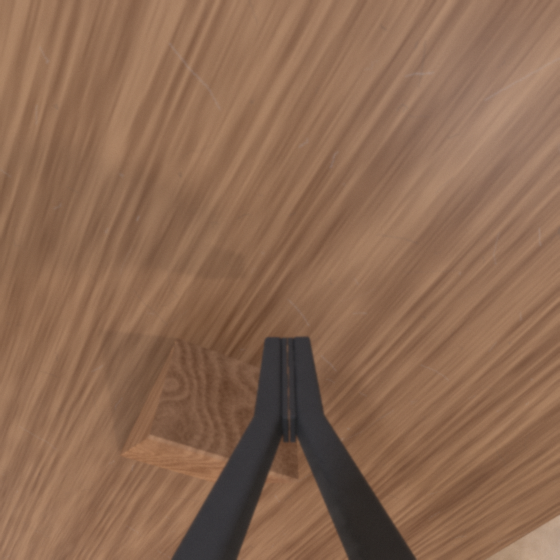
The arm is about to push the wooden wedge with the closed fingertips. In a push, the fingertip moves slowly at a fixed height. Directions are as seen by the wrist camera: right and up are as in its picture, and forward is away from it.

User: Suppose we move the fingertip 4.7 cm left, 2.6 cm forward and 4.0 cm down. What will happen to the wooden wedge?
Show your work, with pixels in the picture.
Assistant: The push goes from (287, 349) to (157, 448).
In the picture, it goes mostly left.
The center of mass is at (207, 431). Projected to the push's height, it's at (199, 480).
The push's line passes above the center of mass.
Pushing left, above the center of mass, turns it counterclockwise.
Answer: It slides, and turns counterclockwise by about 25° (seen from above).

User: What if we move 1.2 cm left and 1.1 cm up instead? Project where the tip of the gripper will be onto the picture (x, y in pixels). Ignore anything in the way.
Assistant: (249, 314)

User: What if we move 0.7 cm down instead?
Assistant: (287, 370)
